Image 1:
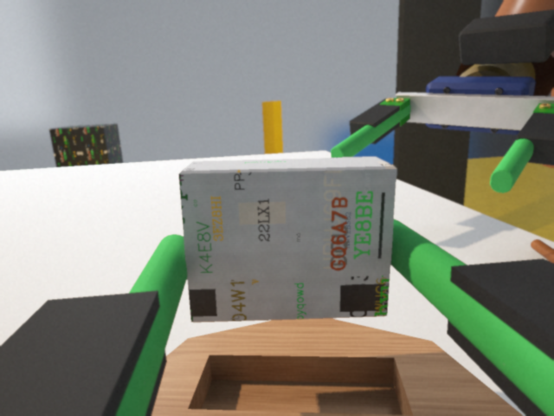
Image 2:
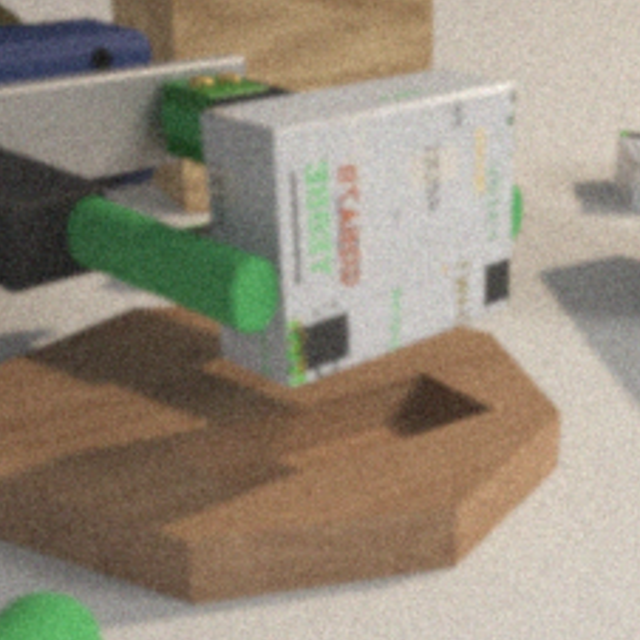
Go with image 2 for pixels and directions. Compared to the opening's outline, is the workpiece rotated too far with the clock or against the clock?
against
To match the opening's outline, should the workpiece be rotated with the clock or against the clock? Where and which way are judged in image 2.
with
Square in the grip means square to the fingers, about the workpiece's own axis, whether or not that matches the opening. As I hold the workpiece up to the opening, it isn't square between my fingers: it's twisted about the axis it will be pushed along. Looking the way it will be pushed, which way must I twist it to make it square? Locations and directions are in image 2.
Counterclockwise
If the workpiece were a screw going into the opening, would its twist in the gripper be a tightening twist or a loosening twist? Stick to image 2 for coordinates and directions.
It would be a tightening twist of 4 degrees.
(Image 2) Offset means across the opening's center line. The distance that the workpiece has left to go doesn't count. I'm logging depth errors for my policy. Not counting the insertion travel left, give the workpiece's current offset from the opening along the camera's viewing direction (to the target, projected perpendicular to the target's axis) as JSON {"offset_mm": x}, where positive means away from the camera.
{"offset_mm": -4}
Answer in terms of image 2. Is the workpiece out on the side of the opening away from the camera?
No
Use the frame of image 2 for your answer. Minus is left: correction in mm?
-7 mm
